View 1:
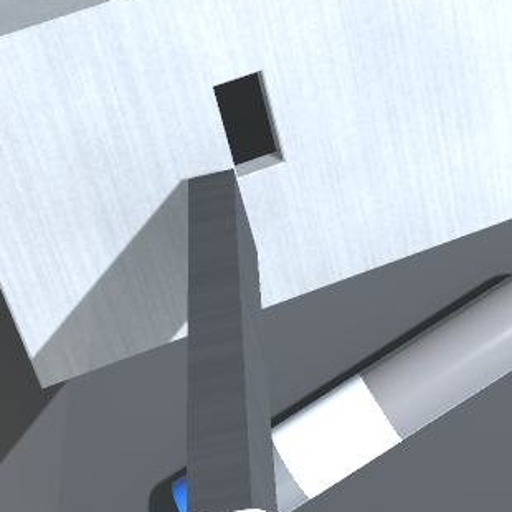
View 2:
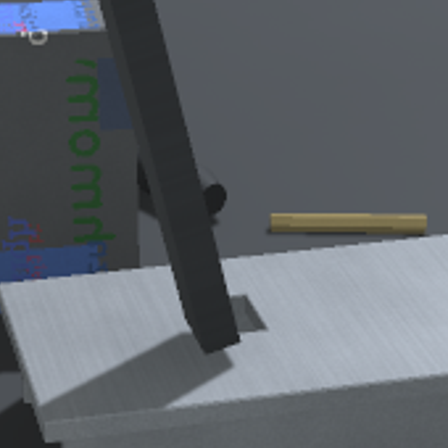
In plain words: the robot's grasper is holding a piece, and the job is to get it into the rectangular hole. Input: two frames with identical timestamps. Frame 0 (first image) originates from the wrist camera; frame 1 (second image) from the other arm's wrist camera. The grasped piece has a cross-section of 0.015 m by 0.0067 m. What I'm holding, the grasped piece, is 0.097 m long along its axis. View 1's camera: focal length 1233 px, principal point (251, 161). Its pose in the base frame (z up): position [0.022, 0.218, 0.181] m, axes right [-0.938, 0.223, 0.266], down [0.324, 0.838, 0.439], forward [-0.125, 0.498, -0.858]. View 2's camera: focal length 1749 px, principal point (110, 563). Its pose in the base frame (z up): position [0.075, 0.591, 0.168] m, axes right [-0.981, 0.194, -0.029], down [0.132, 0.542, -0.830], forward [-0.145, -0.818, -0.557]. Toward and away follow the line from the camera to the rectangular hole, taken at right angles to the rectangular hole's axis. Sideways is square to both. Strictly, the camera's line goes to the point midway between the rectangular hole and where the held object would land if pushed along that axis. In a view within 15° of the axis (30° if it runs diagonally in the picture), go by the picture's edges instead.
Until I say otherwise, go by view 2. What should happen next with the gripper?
Tilt the piece's tail end 13° right and 4° away from the camera, pivoting on its tip. Shift the piece 4.5 mm right and 12.8 mm away from the camera. Then guide it straight in.

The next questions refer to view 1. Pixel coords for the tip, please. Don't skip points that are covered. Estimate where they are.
(223, 215)

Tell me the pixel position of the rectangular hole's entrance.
(249, 126)

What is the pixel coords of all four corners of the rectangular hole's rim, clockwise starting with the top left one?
(213, 87), (261, 71), (284, 162), (238, 178)

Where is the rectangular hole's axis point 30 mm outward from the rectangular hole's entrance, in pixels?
(313, 225)

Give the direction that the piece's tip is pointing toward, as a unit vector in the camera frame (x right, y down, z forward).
[-0.04, -0.50, 0.86]

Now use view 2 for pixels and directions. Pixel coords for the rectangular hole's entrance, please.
(237, 313)

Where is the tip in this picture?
(212, 330)

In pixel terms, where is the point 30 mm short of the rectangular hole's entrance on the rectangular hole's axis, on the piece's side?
(239, 159)

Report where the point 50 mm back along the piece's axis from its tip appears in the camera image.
(143, 70)

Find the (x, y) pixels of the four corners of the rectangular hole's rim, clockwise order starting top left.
(208, 298), (245, 294), (267, 329), (228, 334)

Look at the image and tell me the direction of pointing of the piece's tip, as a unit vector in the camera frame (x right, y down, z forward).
[0.26, 0.78, 0.58]

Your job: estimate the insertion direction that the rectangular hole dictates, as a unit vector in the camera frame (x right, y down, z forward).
[0.03, 0.83, 0.56]

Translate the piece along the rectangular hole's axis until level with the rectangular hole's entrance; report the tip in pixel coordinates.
(212, 344)

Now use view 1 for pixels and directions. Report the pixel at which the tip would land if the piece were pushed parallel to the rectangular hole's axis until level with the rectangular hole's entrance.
(218, 206)

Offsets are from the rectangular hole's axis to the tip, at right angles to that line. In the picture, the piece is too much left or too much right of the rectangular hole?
Too much left

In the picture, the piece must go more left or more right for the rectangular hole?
More right
